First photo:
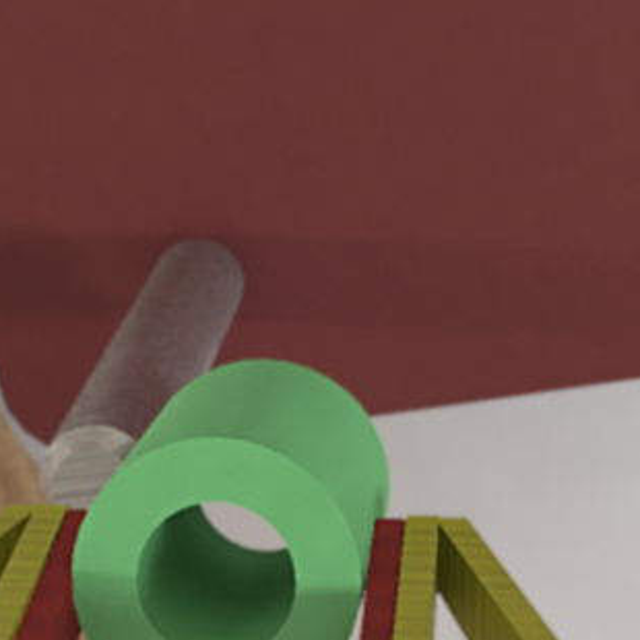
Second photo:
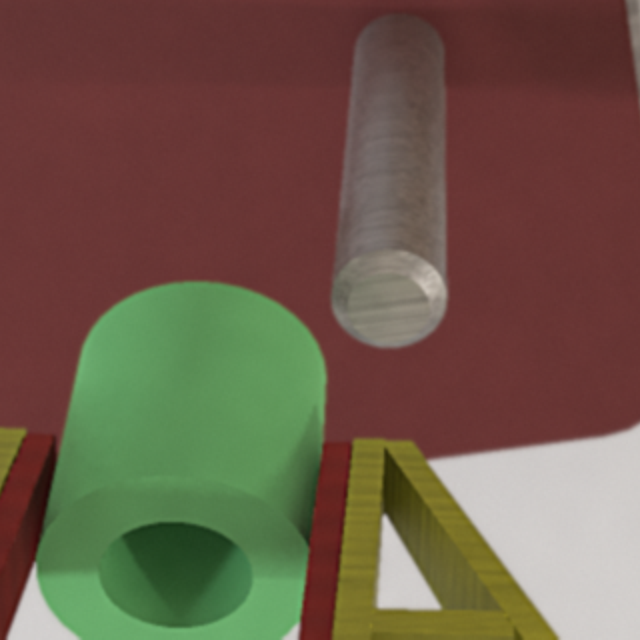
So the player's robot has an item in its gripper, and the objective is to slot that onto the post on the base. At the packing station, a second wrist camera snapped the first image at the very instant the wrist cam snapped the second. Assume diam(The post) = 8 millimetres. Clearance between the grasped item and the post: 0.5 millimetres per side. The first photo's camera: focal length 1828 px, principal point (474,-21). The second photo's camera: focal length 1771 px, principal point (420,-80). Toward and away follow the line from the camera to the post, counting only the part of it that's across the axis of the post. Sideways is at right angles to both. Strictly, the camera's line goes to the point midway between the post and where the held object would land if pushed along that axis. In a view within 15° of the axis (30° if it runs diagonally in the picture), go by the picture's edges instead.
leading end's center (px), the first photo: (265,482)
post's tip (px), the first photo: (93,487)
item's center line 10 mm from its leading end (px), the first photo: (237,537)
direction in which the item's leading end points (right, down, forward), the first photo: [0.05, -0.06, 1.00]
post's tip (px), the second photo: (388,308)
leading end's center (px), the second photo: (203,373)
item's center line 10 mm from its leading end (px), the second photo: (187,488)
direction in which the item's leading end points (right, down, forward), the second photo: [-0.01, -0.49, 0.87]
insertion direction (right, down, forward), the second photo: [0.01, -0.37, 0.93]
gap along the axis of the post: 3.9 mm
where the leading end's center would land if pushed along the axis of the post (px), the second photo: (210,339)
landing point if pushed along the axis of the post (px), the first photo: (273,455)
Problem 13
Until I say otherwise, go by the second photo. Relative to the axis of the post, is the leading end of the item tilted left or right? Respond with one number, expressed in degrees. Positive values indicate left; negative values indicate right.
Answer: +2
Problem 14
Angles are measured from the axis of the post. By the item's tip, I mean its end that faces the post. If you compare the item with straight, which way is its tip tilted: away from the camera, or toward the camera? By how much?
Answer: Toward the camera, 7 degrees
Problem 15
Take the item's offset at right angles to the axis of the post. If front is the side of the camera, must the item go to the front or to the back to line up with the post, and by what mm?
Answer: To the front, 4.1 mm.
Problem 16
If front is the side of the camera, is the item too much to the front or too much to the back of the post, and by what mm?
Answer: Too much to the back, 4.1 mm.
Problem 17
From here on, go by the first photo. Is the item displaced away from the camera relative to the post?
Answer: No
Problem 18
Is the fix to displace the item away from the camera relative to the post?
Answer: Yes
